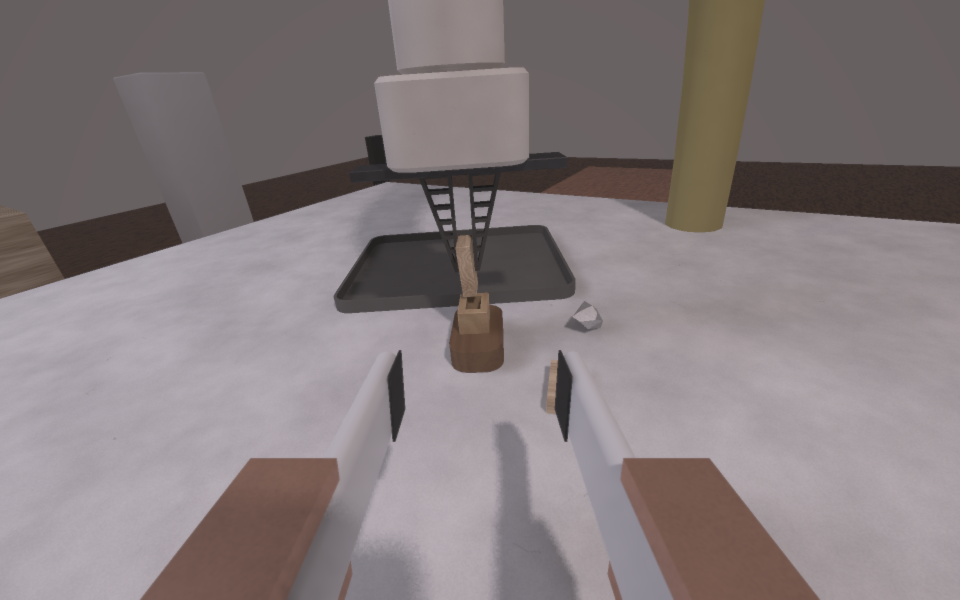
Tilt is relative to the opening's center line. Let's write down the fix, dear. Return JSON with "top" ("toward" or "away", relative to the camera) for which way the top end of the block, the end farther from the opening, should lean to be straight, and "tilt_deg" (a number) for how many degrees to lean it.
{"top": "away", "tilt_deg": 6}
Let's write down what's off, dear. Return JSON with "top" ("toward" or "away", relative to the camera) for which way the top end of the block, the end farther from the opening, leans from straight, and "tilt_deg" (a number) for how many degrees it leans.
{"top": "toward", "tilt_deg": 6}
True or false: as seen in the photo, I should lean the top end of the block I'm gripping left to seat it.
False
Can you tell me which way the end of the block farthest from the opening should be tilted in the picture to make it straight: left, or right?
Right
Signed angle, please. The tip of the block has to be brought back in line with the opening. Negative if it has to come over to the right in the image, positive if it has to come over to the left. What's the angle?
3°
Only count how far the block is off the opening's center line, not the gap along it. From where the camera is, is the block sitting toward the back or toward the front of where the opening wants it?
back
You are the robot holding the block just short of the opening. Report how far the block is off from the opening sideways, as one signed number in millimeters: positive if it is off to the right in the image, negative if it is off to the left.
-1.1 mm
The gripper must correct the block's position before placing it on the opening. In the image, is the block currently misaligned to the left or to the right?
To the left
